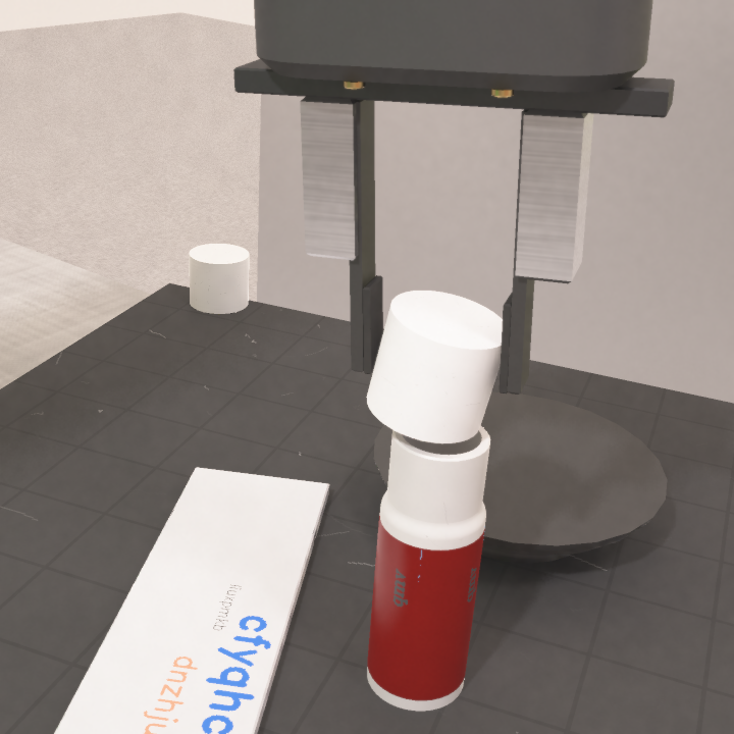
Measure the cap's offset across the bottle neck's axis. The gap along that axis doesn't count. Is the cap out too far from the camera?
Yes
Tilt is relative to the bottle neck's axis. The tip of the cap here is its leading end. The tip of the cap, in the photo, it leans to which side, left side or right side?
left
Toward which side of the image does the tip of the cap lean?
Left
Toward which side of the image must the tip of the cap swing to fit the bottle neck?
Right
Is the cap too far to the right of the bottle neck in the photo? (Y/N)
N
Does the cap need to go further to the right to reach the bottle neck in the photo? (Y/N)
Y
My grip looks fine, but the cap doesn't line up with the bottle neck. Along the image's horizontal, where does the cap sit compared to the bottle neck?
To the left of it.
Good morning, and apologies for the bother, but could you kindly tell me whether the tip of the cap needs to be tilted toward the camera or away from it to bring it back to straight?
Toward
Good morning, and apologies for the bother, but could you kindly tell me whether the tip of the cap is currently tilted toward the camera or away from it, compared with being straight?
Away
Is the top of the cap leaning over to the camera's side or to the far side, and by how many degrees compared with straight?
To the camera's side, 2 degrees.
